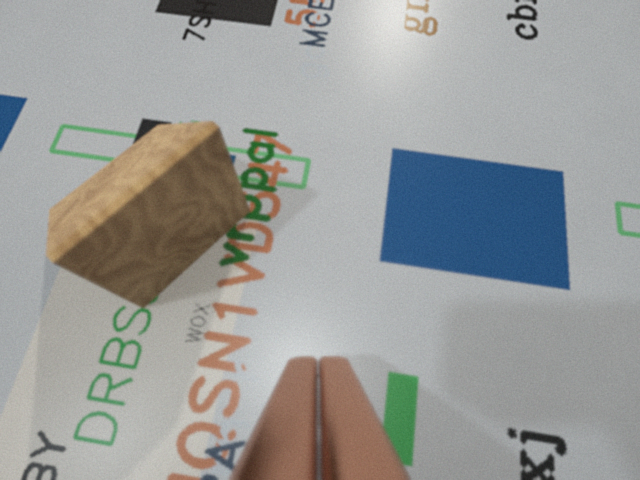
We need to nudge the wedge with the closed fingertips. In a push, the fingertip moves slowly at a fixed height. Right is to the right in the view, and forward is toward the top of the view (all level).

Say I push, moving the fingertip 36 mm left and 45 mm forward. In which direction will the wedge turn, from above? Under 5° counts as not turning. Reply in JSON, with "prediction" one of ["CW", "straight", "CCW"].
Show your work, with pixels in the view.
The push goes from [318, 365] to [171, 175].
In the view, it goes mostly up.
The center of mass is at [147, 203]. Projected to the push's height, it's at [143, 199].
The push's line passes right of the center of mass.
Pushing up, right of the center of mass, turns it counterclockwise.
Answer: {"prediction": "CCW"}
